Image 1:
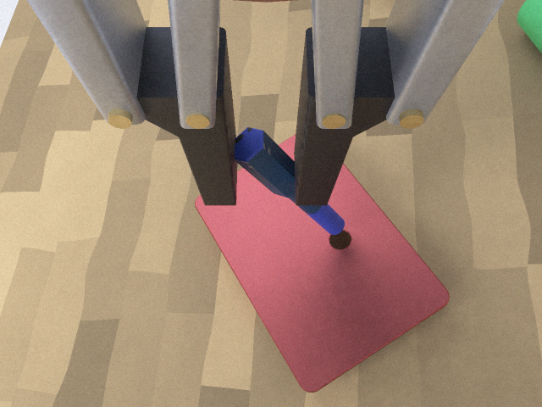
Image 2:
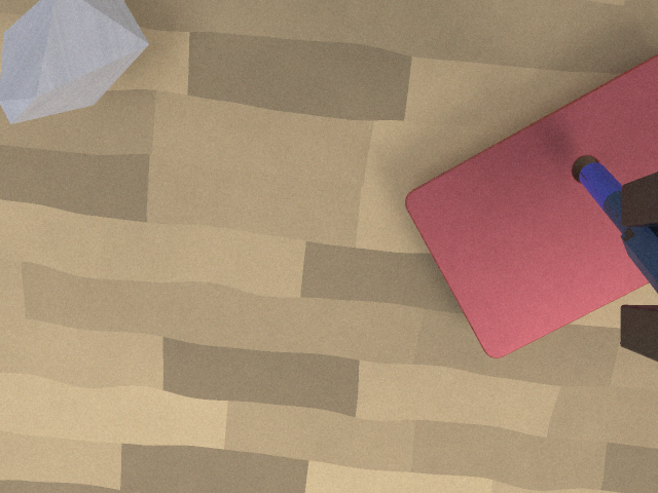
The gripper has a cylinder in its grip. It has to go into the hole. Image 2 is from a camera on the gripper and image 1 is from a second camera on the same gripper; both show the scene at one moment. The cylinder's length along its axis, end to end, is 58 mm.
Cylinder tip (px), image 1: [335, 225]
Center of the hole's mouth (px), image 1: [340, 239]
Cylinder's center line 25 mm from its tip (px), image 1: [303, 195]
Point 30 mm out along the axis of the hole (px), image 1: [330, 202]
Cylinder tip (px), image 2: [592, 174]
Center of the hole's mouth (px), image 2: [586, 169]
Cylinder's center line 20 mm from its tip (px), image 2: [620, 206]
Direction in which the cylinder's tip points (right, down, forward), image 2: [0.04, -0.49, 0.87]
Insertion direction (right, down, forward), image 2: [0.02, -0.22, 0.98]
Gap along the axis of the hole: 8.4 mm
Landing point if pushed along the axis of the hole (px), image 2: [580, 171]
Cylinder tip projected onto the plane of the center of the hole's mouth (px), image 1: [338, 235]
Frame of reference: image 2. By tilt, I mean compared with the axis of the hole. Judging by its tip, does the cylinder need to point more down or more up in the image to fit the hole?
down
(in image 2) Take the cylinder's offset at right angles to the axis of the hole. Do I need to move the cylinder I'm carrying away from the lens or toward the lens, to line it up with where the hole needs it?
I need to move it away from the lens.
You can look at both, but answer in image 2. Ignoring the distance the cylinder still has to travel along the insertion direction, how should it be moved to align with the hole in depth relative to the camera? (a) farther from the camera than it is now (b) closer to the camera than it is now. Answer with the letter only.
a
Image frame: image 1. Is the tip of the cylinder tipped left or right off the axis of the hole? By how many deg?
16 deg right
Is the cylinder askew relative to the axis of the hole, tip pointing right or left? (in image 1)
Right
